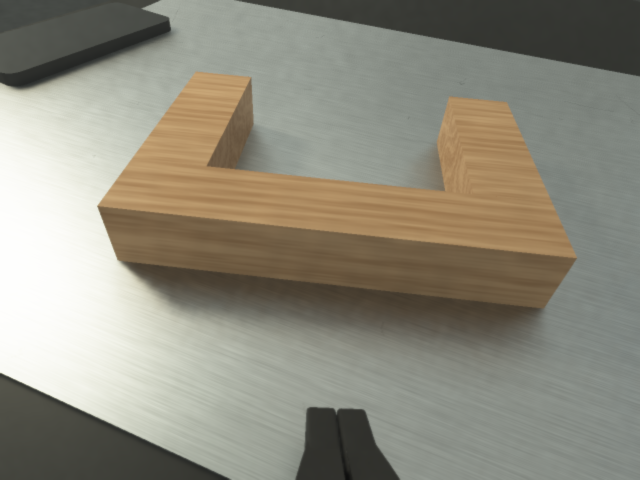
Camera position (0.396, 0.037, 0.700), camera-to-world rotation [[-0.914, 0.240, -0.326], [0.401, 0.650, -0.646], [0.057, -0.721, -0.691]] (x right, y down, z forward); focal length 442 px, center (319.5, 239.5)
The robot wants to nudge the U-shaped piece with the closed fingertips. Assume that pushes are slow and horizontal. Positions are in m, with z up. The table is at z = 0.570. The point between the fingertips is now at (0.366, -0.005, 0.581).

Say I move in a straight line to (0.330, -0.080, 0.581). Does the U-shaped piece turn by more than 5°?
No

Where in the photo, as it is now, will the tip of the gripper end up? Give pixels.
(336, 223)

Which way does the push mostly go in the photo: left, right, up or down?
up
